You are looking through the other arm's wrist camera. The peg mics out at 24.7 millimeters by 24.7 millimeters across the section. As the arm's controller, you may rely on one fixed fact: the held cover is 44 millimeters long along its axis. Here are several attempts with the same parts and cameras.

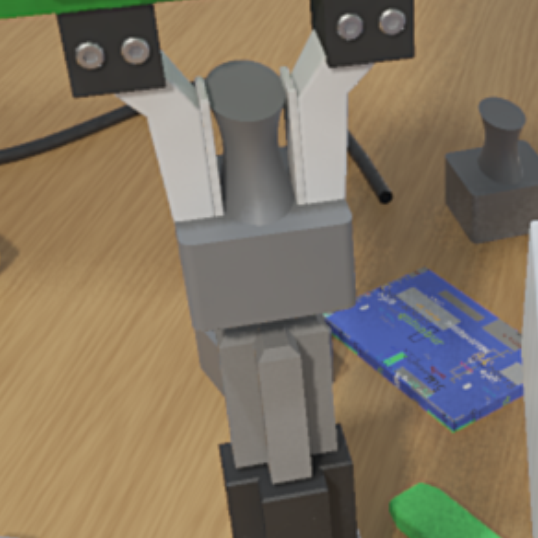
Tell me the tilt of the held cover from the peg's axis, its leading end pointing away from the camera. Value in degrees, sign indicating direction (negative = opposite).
0

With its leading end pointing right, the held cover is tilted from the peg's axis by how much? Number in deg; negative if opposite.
0

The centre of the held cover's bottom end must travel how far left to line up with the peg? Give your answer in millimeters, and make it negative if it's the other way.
0.0

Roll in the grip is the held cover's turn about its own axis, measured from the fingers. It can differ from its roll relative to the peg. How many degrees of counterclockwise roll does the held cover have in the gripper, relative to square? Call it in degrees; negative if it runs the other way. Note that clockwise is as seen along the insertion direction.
0

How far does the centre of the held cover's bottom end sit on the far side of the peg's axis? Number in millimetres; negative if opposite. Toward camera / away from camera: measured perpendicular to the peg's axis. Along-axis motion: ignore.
0.0
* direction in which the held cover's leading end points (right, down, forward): [0.01, 0.78, 0.63]
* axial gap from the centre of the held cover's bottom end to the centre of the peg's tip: 12.2 mm

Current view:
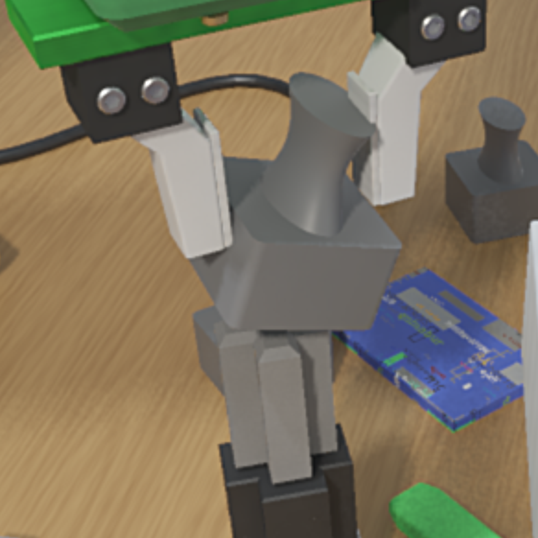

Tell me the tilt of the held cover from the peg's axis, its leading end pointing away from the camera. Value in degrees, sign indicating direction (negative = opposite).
-2

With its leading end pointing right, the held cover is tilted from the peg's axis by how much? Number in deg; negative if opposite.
-20

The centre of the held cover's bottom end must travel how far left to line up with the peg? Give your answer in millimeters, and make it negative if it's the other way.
1.9

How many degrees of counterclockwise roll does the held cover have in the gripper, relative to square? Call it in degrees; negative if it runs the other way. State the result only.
-1

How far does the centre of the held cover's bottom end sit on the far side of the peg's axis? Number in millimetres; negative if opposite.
0.3
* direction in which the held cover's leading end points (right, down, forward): [-0.33, 0.79, 0.52]
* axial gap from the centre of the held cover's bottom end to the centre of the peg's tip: 9.4 mm

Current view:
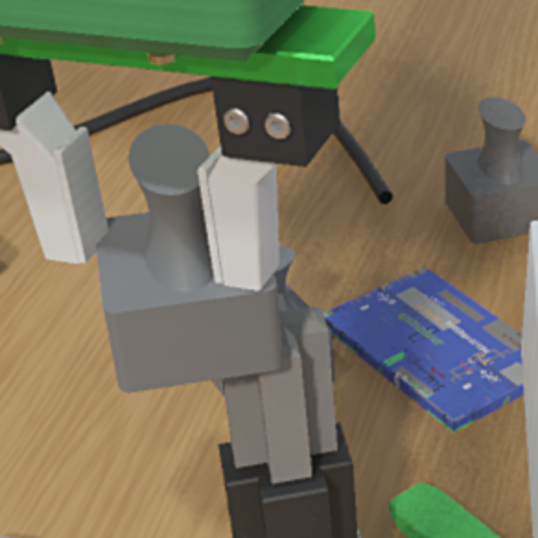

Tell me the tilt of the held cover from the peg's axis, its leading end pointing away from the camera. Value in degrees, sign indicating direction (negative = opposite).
2

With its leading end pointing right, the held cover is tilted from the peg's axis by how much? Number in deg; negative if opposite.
-1

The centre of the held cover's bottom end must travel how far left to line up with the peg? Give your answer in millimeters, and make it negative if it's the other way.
-17.1

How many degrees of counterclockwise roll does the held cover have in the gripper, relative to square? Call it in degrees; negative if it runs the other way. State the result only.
31

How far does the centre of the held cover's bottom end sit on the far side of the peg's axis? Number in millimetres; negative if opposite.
-2.3
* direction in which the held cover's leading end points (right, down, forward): [-0.02, 0.76, 0.65]
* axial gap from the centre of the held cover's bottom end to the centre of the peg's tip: 1.0 mm

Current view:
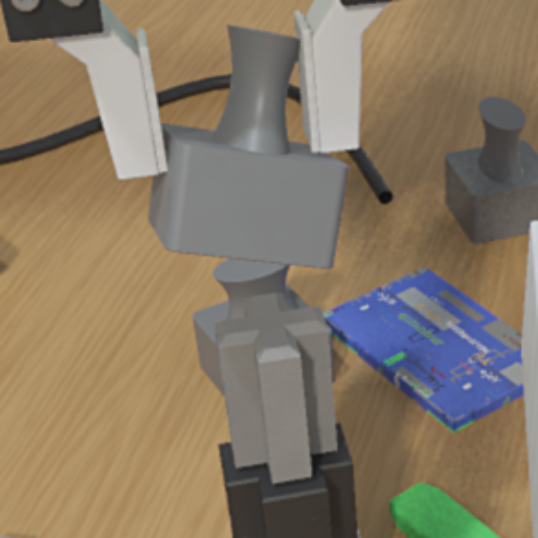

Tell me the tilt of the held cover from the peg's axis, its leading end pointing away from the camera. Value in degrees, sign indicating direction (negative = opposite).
-22

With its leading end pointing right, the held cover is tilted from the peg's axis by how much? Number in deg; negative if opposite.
-14

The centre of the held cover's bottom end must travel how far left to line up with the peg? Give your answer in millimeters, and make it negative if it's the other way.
-5.1

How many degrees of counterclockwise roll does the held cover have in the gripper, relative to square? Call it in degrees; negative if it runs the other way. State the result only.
5

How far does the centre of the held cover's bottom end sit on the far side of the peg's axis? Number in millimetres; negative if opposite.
0.0
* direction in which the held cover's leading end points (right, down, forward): [-0.17, 0.95, 0.26]
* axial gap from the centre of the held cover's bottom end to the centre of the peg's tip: 21.1 mm

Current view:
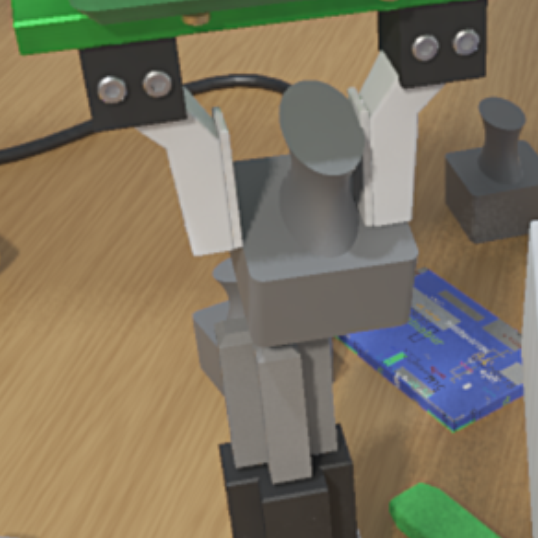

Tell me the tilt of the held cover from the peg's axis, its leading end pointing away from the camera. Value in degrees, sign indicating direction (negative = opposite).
14

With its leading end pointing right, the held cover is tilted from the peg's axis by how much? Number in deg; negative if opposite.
-4

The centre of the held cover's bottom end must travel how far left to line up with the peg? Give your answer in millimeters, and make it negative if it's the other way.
11.2

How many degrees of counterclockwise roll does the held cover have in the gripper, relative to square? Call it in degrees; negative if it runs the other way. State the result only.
0

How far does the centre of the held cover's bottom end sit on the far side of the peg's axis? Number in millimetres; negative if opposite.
1.4
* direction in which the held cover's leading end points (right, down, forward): [-0.10, 0.60, 0.79]
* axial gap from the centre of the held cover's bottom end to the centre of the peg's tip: 9.6 mm

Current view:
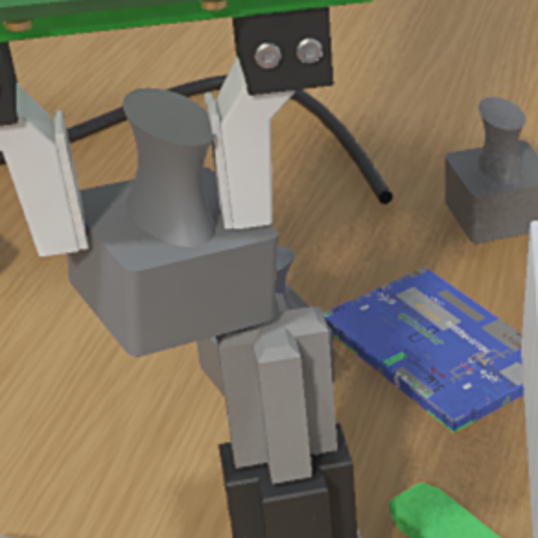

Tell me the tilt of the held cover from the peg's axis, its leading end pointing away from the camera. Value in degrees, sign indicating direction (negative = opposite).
-1

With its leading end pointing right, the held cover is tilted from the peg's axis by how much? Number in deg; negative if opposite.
-7

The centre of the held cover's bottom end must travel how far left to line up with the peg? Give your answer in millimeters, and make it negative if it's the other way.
-21.1

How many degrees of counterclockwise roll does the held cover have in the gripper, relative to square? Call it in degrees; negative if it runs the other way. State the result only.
21

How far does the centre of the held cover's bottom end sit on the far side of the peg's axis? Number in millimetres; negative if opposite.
5.5
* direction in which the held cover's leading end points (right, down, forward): [-0.12, 0.80, 0.59]
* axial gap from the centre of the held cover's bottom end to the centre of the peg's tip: 5.5 mm

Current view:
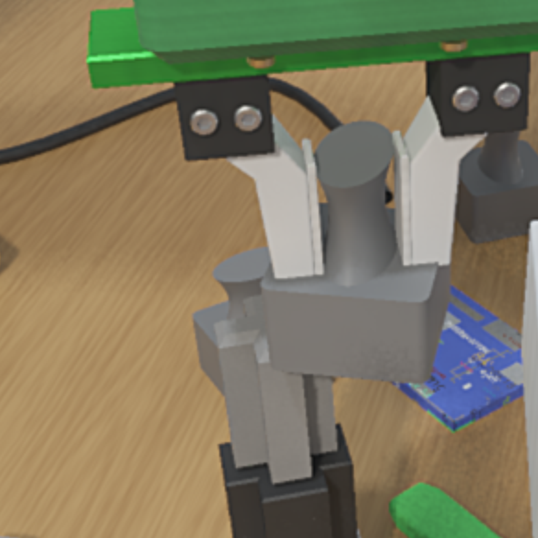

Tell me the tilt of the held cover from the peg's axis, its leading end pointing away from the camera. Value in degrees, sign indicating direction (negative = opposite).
0

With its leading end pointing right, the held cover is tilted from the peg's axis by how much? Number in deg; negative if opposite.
0

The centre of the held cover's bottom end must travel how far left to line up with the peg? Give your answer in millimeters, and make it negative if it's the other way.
20.6

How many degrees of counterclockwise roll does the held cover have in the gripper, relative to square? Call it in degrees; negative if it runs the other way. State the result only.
-19

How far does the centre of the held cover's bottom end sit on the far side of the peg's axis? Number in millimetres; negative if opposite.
-6.6
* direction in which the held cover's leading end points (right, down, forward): [0.01, 0.78, 0.63]
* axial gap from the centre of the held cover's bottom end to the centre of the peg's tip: 0.2 mm

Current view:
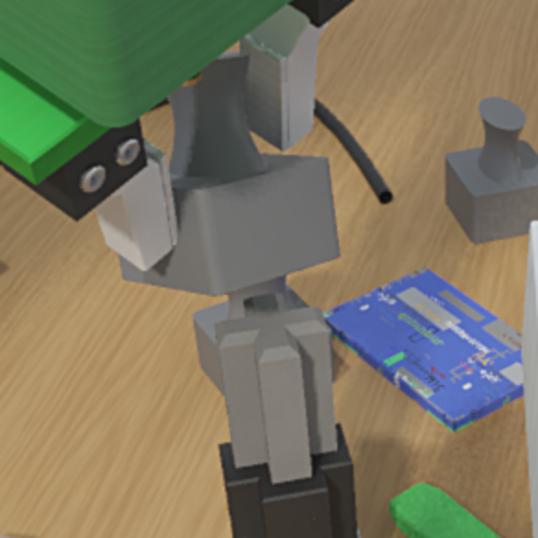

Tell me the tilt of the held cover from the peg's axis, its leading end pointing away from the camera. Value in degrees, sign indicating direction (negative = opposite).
-21

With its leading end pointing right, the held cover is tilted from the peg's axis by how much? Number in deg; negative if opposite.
1

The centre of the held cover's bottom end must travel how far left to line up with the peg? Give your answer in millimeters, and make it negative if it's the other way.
-6.9

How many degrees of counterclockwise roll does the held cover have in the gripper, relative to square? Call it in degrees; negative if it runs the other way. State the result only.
2

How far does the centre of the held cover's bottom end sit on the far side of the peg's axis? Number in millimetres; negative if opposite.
-2.0
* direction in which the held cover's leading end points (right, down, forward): [0.10, 0.94, 0.32]
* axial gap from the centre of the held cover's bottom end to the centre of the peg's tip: 16.4 mm
